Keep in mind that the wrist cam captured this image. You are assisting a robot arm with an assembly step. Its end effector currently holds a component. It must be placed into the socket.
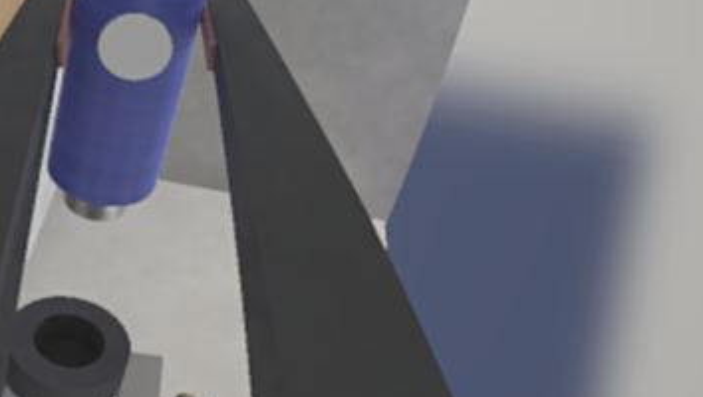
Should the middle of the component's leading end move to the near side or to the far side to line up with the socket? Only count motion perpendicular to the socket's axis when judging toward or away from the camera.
Near side
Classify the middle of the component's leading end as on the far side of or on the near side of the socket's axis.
Far side
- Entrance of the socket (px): [69, 340]
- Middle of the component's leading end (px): [94, 201]
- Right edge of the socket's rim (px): [104, 348]
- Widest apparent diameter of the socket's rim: 73 px
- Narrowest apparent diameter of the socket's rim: 53 px
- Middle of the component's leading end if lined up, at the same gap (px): [82, 281]
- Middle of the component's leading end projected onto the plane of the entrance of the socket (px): [82, 258]
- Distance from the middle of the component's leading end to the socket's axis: 21.1 mm
